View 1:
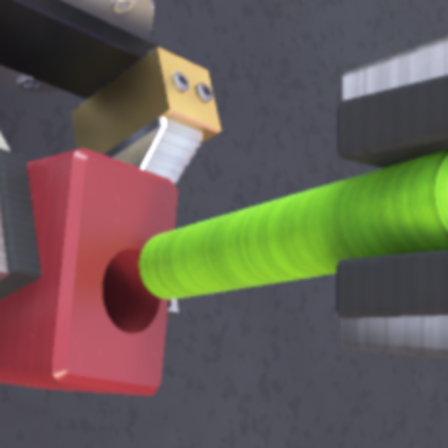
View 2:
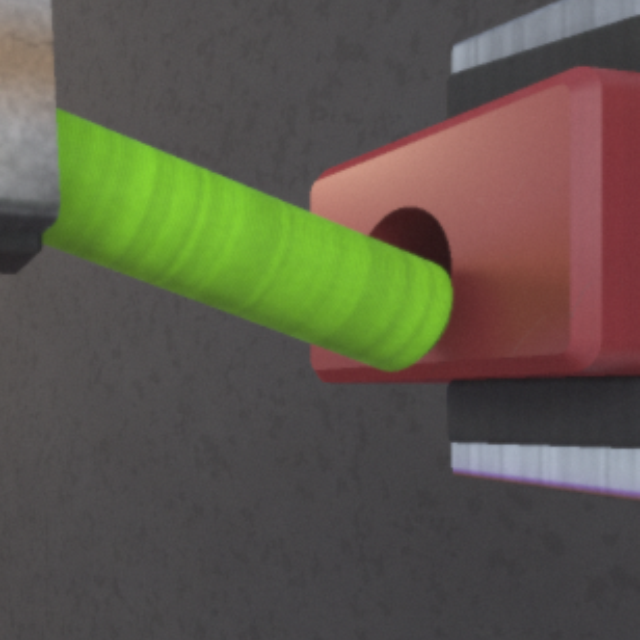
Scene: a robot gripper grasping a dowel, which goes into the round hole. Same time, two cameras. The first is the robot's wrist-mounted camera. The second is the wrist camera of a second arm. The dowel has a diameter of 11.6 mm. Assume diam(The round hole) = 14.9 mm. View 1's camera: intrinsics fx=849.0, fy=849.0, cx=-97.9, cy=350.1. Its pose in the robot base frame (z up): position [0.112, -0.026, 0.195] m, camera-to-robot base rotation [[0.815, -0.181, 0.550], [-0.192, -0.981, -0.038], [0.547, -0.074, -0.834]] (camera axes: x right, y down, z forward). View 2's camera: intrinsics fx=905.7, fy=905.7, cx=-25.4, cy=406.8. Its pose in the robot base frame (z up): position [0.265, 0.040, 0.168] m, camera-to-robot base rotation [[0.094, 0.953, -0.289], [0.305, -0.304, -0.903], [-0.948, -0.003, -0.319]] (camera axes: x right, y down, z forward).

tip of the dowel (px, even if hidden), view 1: (165, 267)
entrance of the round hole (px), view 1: (132, 291)
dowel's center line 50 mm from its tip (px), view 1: (404, 212)
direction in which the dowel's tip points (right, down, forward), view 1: [-0.27, 0.03, 0.96]
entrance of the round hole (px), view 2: (399, 276)
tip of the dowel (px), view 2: (415, 320)
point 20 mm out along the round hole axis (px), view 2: (232, 270)
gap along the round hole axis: 0.2 cm
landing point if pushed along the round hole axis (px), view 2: (434, 321)
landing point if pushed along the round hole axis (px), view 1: (155, 268)
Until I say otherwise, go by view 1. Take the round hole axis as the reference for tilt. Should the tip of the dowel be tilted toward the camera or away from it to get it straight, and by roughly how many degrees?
Toward the camera, 16.7°
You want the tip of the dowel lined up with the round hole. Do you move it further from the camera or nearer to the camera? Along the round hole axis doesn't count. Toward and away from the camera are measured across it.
nearer
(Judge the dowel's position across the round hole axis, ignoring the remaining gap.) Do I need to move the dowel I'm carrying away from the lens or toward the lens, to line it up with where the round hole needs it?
I need to move it toward the lens.
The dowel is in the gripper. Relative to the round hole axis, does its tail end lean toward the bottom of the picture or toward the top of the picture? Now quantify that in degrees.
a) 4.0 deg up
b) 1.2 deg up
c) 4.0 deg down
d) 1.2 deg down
a
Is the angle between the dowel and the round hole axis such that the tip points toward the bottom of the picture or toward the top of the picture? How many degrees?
down, 4.0 deg
